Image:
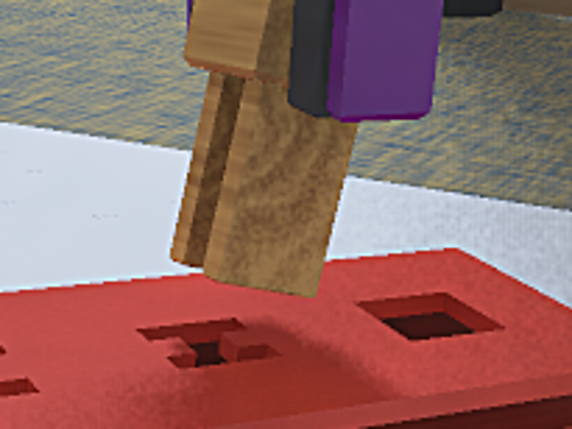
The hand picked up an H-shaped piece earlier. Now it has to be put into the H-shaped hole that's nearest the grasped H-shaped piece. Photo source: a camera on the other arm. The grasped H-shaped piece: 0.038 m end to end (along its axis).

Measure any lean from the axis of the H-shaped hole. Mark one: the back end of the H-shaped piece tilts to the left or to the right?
right
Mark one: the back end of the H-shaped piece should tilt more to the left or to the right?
left
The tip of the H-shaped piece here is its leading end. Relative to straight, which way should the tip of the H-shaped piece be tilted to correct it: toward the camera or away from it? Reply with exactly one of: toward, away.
away
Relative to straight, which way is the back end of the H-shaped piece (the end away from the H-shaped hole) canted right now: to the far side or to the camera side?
Far side
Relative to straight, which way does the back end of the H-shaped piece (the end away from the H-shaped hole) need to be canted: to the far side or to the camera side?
Camera side
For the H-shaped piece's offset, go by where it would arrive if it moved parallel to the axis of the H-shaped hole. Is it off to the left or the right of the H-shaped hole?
right
